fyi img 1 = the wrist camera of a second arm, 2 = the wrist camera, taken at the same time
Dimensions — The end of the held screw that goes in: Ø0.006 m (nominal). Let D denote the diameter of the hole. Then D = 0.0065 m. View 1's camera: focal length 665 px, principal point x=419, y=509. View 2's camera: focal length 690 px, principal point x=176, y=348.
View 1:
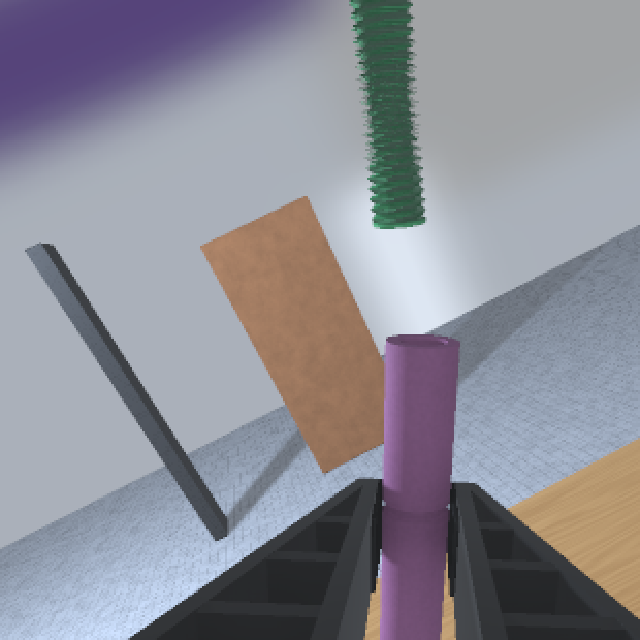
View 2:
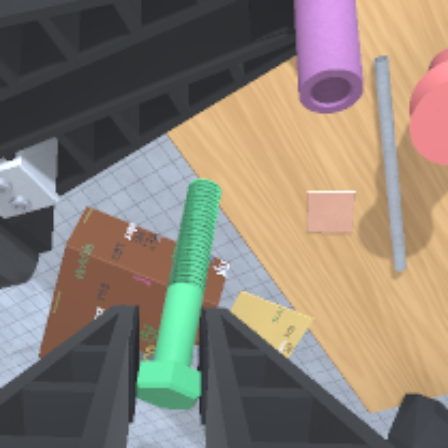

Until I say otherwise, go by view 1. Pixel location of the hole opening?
x=422, y=340
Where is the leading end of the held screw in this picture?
x=399, y=224
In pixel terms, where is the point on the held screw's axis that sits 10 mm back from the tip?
x=390, y=114
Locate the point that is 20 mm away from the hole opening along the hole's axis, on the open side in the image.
x=429, y=188
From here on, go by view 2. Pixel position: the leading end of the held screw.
x=204, y=189
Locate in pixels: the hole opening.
x=330, y=92
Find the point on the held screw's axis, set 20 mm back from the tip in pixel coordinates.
x=185, y=290
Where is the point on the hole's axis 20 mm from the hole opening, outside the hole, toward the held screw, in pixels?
x=338, y=192
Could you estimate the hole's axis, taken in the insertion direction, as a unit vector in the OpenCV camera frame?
[0.02, -0.94, 0.35]
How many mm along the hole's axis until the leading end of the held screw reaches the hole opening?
16.0 mm
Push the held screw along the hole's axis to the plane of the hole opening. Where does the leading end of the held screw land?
x=205, y=112
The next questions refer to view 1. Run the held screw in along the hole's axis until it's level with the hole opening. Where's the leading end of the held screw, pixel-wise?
x=395, y=374
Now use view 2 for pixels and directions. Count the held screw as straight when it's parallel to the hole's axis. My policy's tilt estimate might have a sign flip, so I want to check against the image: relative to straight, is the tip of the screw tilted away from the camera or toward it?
The tip is tilted away from the camera.
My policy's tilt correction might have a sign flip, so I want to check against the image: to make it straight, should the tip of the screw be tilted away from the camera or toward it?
The tip should be tilted toward the camera.
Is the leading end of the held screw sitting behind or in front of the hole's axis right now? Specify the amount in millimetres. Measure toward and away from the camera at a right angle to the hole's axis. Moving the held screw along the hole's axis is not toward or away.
2.6 mm behind
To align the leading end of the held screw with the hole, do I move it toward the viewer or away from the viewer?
toward
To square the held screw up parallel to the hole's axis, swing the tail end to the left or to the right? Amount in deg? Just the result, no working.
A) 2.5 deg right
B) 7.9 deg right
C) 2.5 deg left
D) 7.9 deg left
B
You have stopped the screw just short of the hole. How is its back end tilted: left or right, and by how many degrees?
Left, 7.9°
